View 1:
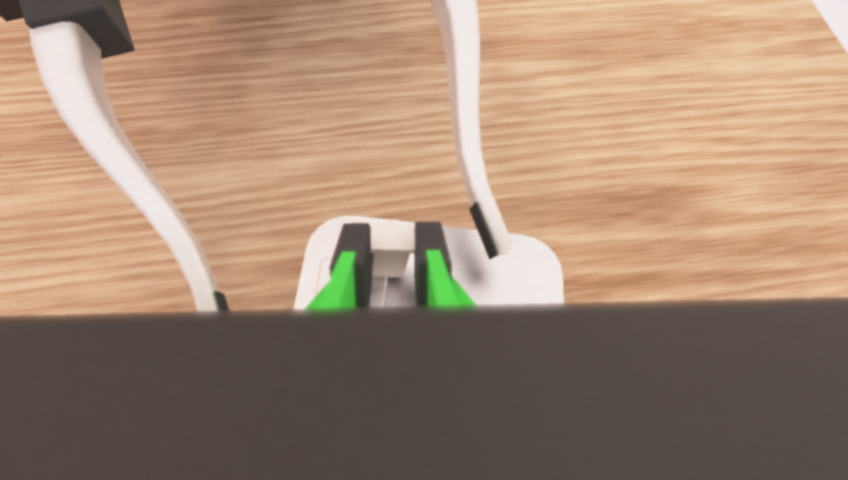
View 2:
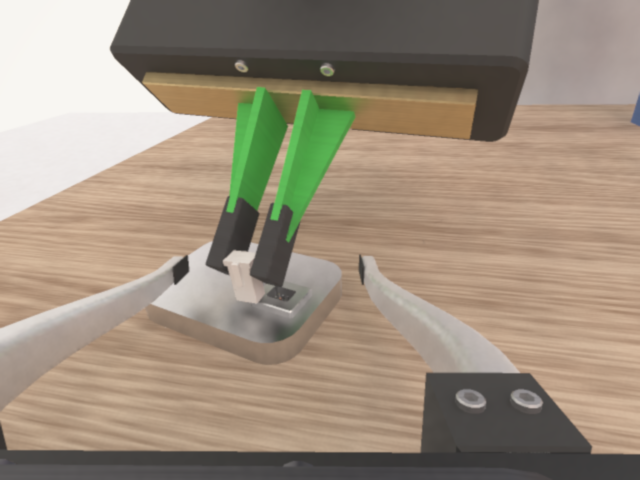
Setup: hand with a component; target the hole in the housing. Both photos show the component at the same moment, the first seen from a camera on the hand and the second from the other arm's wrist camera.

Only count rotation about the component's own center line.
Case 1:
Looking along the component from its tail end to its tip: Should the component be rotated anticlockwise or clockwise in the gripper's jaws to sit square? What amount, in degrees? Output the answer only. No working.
0.1° clockwise
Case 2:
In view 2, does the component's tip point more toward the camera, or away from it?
away
